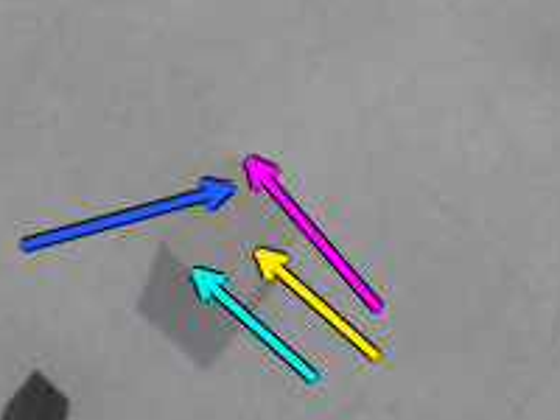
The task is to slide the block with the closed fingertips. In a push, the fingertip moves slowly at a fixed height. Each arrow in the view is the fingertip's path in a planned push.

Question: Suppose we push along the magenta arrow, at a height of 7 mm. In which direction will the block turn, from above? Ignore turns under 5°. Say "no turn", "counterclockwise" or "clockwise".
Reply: counterclockwise
